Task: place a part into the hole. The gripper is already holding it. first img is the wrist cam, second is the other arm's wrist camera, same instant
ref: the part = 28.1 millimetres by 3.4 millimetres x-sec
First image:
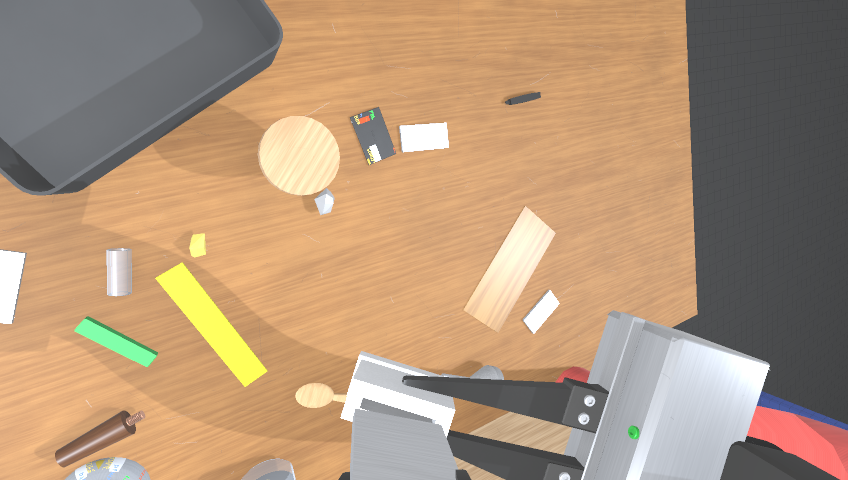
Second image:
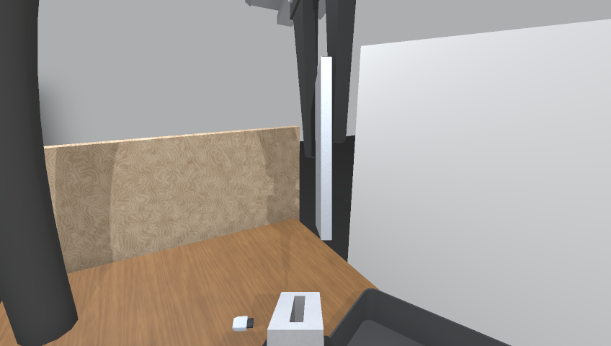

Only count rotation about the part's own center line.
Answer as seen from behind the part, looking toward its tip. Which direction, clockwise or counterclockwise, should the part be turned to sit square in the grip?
counterclockwise
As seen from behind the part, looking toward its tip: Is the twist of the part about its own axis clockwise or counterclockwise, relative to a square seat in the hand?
clockwise
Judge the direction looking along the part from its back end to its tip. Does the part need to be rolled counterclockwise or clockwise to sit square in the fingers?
counterclockwise
